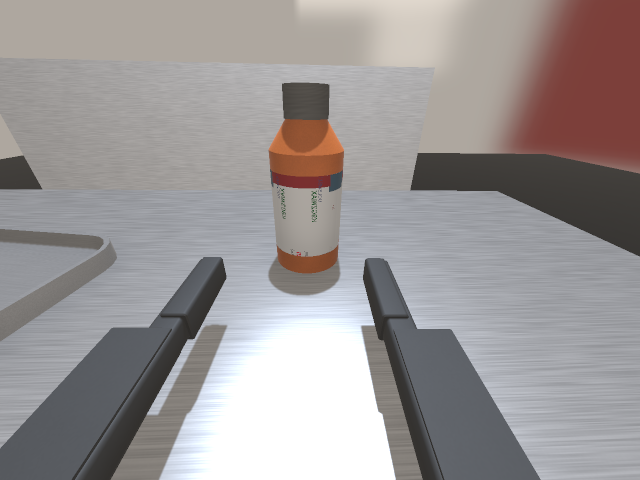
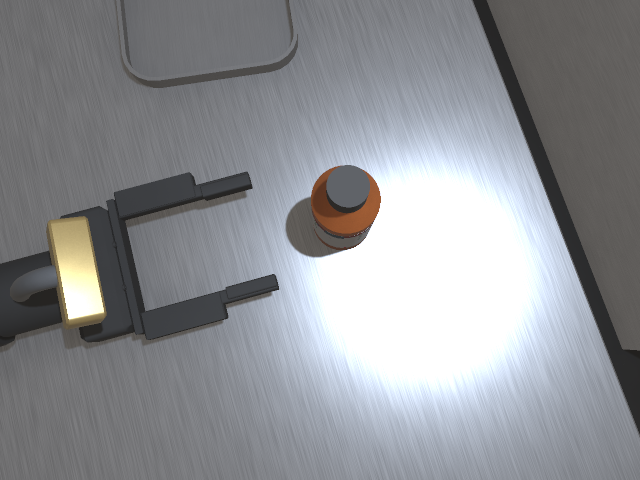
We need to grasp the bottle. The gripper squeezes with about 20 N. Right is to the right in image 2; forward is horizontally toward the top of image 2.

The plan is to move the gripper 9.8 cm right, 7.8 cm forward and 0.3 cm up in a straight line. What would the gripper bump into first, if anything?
The bottle
